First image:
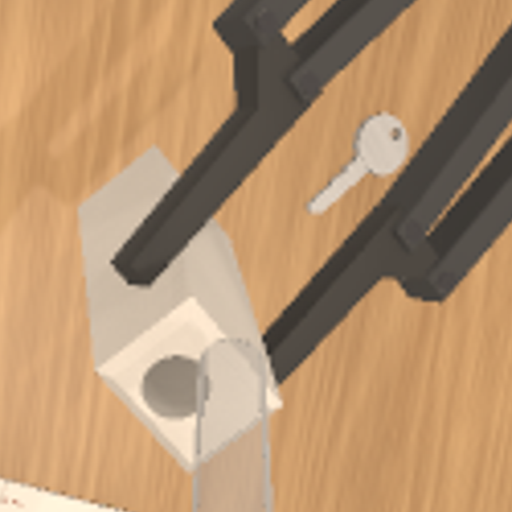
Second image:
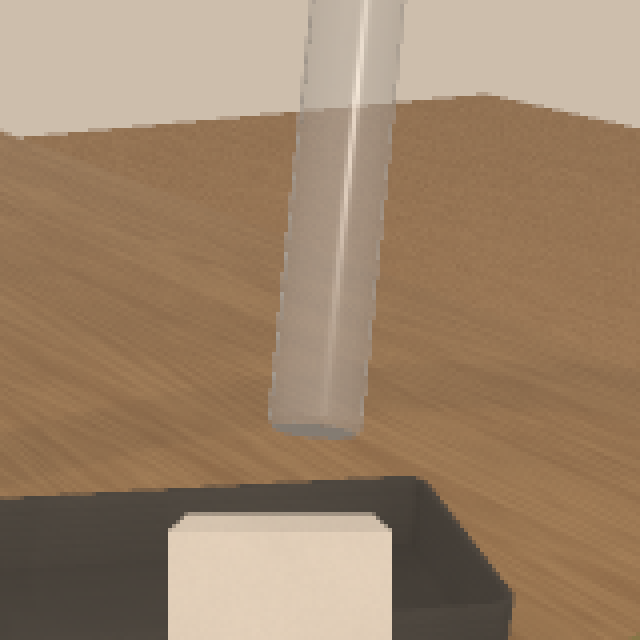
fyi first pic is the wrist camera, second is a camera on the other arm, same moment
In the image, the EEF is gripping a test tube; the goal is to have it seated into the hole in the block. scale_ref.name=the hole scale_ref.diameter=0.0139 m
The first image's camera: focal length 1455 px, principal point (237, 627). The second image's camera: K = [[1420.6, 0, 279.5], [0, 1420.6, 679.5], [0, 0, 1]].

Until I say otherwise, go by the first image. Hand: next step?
Swing the test tube's tail end 6.3 degrees right and 3.4 degrees to the far side, pivoting on its tip. Move the test tube 11 mm left and 7 mm to the far side. Then push it straight in.
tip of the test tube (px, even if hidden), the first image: (231, 367)
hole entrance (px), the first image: (176, 387)
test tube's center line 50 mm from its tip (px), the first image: (232, 495)
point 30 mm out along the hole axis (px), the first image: (191, 462)
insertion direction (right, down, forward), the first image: [-0.12, -0.59, 0.80]
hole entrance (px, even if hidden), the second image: (301, 516)
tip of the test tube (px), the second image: (314, 431)
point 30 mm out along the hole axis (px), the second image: (301, 307)
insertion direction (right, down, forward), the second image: [0.00, 1.00, 0.09]
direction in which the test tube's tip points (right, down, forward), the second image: [-0.10, 0.99, 0.01]
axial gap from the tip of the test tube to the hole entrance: 11 mm
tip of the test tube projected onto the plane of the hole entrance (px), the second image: (314, 513)
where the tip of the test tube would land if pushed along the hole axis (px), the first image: (224, 342)
